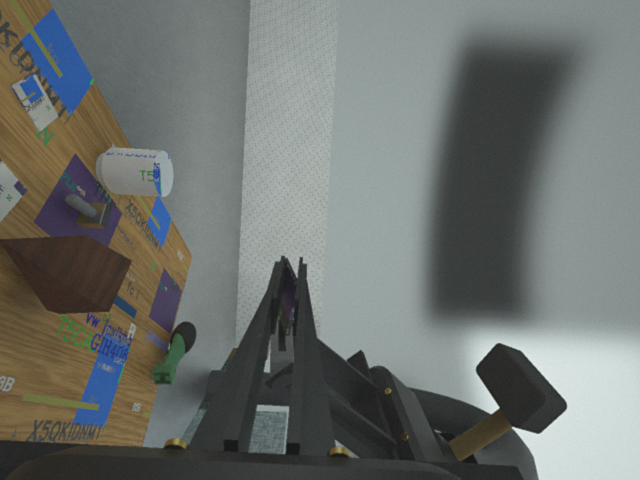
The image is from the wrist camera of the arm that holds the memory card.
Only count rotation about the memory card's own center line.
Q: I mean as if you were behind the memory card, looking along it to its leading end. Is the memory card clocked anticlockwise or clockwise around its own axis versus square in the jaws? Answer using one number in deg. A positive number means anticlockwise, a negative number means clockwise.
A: 19
